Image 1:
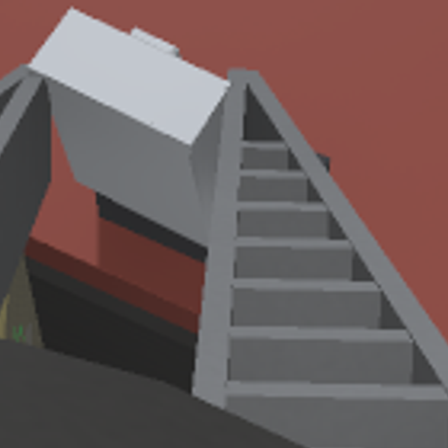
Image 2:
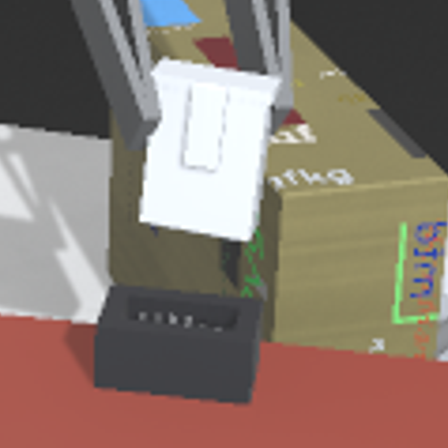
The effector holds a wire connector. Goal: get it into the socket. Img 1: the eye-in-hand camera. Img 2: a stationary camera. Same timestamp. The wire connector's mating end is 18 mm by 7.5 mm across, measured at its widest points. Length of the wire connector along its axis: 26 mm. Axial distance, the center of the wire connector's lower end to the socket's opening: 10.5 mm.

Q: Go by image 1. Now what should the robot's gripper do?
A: Tilt the wire connector's top 5° to the right, pivoting on its leading end. Roll it 4° anticlockwise, as seen from its top. Move the wire connector 0.0062 m to the right and 0.0088 m away from the viewer. Then guide it straight in.
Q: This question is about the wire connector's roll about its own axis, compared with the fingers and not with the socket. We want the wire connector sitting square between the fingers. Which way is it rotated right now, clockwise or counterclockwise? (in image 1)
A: Right now it's rotated clockwise, by 29°.
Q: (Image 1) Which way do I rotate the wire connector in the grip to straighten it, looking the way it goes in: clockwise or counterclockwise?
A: counterclockwise
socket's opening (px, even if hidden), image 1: (212,165)
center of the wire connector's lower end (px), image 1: (160,189)
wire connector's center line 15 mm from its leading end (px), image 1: (142,125)
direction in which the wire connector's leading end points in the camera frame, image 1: [0.07, 0.55, 0.84]
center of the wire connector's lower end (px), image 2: (198,224)
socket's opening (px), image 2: (180,312)
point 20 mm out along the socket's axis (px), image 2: (185,199)
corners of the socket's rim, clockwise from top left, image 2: (127,295), (240,307), (234,330), (120,318)
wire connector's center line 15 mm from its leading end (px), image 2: (209,138)
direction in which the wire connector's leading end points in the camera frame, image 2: [-0.09, 0.93, 0.35]
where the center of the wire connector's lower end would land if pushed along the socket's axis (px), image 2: (195,282)
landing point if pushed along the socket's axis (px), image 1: (163,232)
